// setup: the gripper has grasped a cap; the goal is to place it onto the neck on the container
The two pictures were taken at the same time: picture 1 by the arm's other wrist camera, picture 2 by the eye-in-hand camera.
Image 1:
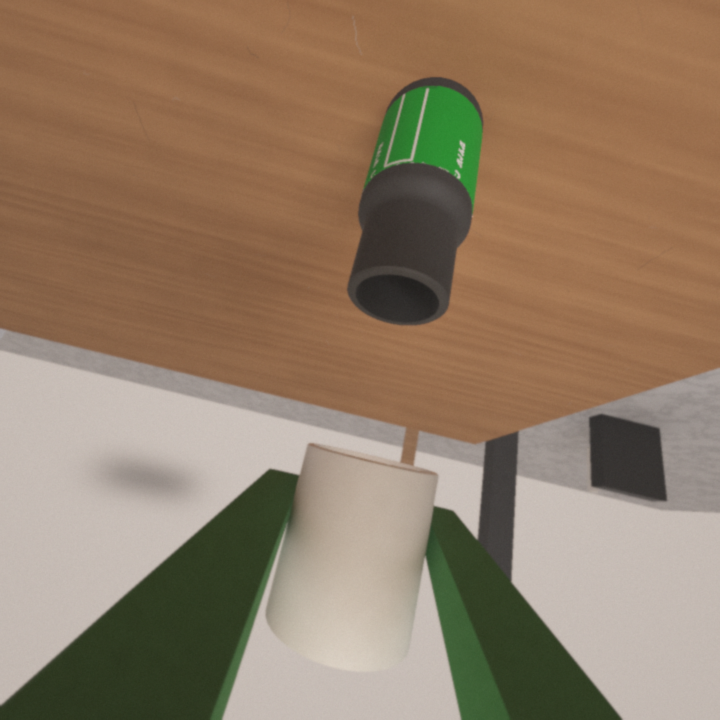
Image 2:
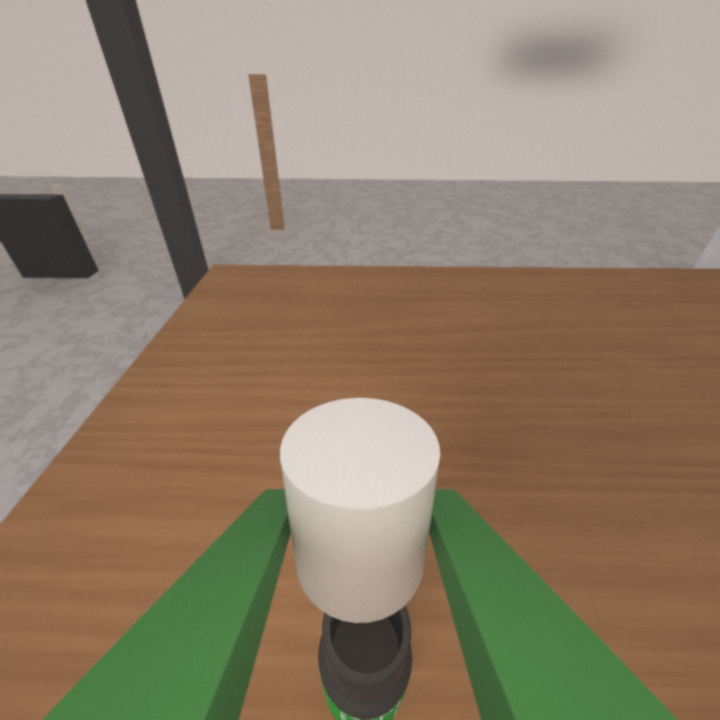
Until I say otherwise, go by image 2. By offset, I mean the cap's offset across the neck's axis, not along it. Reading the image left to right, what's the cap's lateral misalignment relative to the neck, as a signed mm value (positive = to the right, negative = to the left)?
-2.2 mm

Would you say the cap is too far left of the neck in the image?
Yes

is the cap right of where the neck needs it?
no

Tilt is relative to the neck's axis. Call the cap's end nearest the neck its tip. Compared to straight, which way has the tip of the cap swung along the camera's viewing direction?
Toward the camera

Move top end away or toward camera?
toward

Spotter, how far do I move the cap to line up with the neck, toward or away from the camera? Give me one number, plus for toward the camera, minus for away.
+3.2 mm
